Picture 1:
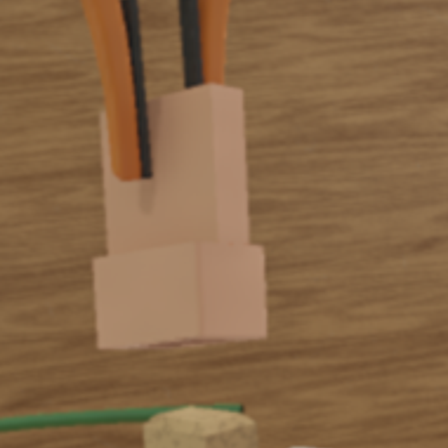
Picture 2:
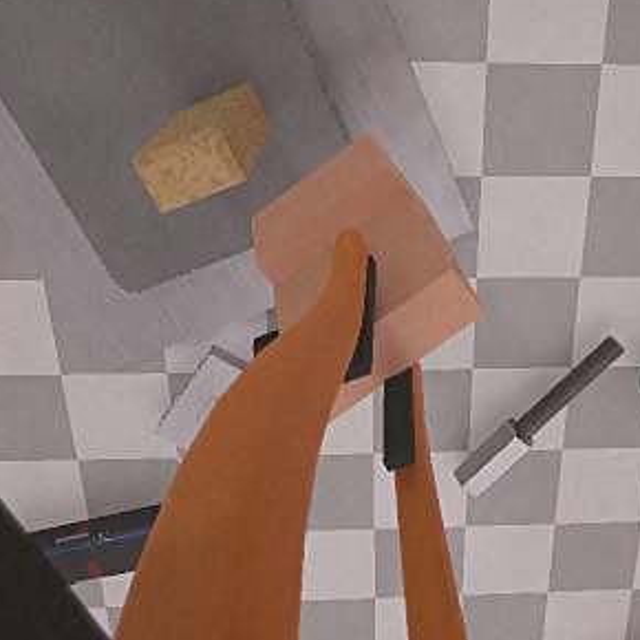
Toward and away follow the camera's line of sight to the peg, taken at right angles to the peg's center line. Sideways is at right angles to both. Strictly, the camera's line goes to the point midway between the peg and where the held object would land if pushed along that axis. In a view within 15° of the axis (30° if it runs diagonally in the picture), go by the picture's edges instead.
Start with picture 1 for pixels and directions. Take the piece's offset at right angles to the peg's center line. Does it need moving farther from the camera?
No.

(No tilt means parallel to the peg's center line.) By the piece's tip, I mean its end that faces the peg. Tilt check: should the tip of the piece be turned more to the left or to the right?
right

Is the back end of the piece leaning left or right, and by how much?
Right, 2.3°

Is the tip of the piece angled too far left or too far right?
Too far left

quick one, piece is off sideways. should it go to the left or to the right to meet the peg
to the right

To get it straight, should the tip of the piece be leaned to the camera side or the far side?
Lean it 10.9° to the far side.

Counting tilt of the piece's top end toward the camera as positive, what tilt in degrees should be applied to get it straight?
10.9°
